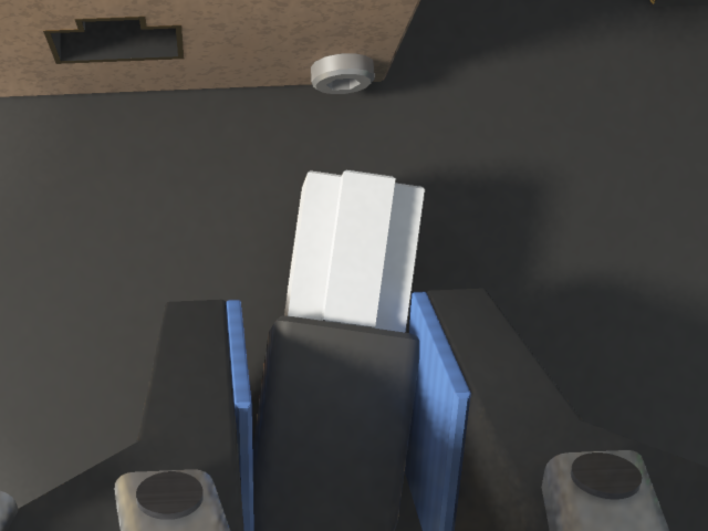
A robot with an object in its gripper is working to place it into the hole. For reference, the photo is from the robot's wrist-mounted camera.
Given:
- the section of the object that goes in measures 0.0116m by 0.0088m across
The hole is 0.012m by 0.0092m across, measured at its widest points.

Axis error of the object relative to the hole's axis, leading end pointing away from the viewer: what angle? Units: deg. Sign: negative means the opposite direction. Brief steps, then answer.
If it were straight, the object would be seen about 75° from end-on
It's seen about 76° from end-on
Its rear end leans 76 - 75 = 1° away from the viewer, so its leading end points toward the viewer
Final answer: -1
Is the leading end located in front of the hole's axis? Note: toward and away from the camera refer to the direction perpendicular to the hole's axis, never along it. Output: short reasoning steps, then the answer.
Leading end at (361, 186), hole at (116, 44)
Gap along the axis ≈ 14.0 mm
Pushed straight in, it lands at (354, 52)
Its miss has a component of 21.2 px away from the viewer
Scale that way ≈ 3.97 px/mm
Offset = 21.2 / 3.97 = 5.3 mm
Final answer: no
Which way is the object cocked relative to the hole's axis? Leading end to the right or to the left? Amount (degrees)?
11° right
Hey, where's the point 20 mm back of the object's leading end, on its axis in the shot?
(334, 380)
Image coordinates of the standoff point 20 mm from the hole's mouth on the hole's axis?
(123, 244)
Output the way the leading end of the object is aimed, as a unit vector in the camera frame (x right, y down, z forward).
[0.14, -0.99, 0.05]
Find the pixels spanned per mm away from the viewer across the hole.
4.3
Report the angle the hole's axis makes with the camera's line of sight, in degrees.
67
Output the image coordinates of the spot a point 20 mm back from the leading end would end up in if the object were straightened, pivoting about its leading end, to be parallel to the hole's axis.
(372, 381)
